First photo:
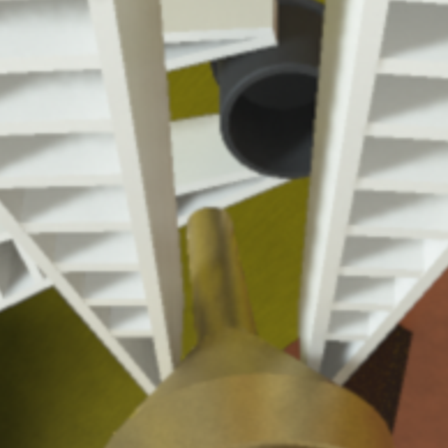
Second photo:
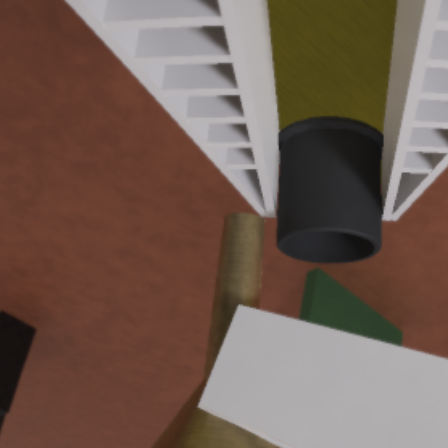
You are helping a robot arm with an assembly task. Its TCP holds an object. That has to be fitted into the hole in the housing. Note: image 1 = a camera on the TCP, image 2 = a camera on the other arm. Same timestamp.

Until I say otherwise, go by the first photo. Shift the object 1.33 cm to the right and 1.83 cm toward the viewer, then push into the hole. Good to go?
Not yet. Swing the object's back end 5.4 deg to the left, pivoting on its tip. Then make that move, and guide it straight in.
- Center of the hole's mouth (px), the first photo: (289, 124)
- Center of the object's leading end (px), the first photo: (209, 223)
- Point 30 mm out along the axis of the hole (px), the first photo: (302, 242)
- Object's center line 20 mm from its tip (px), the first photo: (221, 305)
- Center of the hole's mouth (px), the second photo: (328, 248)
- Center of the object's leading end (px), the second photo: (244, 218)
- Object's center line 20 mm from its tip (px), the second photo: (234, 328)
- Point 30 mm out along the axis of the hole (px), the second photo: (324, 396)
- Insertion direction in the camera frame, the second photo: [0.03, -0.98, 0.19]
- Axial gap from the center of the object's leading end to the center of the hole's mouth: 0.05 cm
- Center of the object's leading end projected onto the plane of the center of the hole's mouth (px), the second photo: (244, 216)
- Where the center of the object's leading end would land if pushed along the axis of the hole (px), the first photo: (209, 221)
